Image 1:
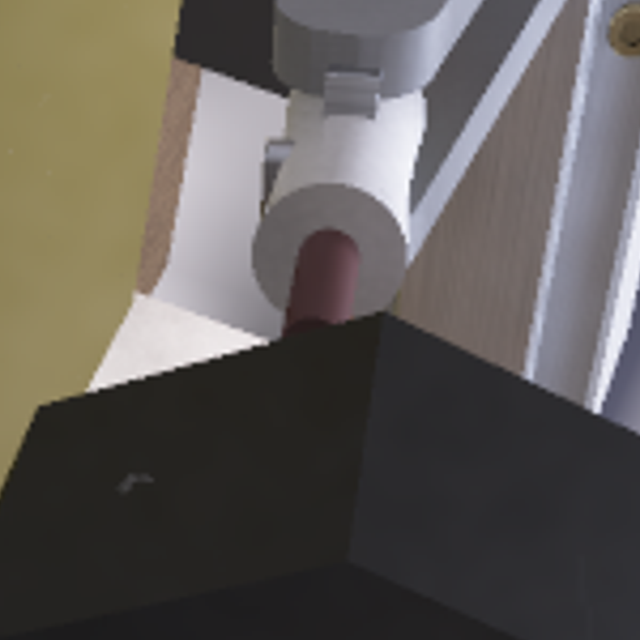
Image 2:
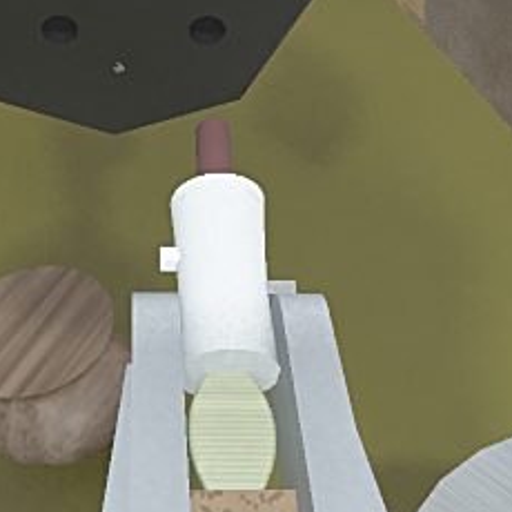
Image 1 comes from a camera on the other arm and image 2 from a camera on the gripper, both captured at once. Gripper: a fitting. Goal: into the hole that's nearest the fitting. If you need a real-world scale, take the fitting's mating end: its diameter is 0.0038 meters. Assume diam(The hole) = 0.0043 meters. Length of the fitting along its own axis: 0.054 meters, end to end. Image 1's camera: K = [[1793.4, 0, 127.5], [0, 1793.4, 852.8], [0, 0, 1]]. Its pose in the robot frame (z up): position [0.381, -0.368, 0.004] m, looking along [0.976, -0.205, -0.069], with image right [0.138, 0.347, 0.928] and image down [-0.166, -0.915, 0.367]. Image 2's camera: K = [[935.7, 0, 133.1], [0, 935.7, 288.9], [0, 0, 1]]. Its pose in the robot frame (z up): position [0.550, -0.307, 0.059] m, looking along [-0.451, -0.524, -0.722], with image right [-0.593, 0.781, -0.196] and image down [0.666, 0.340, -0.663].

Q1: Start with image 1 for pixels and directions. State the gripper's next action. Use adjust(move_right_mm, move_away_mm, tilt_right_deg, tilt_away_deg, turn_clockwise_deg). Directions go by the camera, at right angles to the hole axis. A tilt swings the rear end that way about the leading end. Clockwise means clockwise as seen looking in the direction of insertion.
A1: adjust(-0.1, -0.1, 0, 0, 0)

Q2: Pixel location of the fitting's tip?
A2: (312,346)

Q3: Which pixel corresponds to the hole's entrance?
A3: (280,505)

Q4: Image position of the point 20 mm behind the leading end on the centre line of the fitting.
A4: (342,185)

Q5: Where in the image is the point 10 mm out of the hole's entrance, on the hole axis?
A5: (300,399)

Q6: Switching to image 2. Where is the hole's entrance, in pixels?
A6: (207,30)

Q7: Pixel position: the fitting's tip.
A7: (212,129)

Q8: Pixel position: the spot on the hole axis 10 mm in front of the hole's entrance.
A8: (211,91)

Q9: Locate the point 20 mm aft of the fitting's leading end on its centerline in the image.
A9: (222,282)

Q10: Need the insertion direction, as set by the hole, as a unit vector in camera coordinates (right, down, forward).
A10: [0.00, -0.83, 0.56]

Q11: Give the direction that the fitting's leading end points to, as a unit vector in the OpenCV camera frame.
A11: [0.00, -0.83, 0.55]

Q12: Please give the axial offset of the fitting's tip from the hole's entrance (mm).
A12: 16

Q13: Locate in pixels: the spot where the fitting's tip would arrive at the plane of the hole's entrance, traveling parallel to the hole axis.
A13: (206,30)

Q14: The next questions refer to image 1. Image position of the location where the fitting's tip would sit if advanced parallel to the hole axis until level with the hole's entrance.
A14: (281,507)
